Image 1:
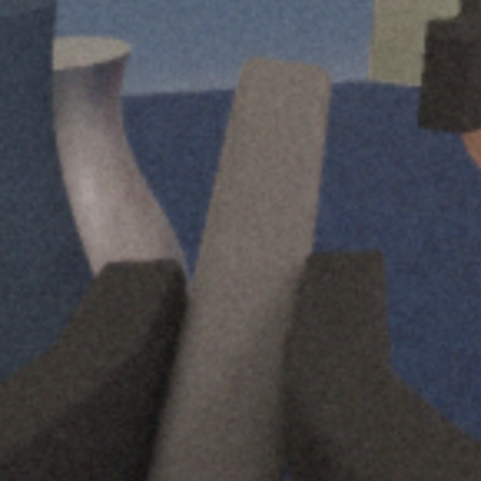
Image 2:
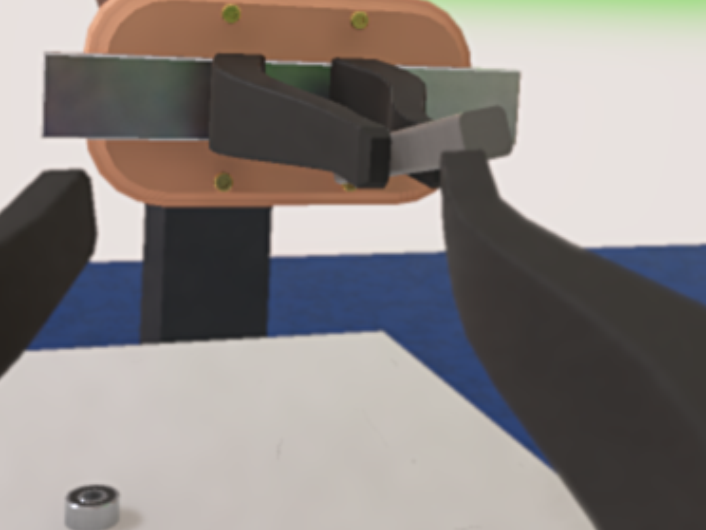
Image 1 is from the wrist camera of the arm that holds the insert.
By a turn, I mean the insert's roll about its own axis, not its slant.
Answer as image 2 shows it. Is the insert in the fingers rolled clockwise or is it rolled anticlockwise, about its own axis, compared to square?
anticlockwise

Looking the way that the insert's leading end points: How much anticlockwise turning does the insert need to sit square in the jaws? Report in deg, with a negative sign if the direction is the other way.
12

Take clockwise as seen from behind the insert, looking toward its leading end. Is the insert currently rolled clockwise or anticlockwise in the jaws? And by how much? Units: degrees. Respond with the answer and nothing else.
clockwise, 12 deg

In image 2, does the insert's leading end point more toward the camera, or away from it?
toward

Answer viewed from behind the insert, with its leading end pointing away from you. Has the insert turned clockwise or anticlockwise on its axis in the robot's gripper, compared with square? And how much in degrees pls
clockwise, 12 deg
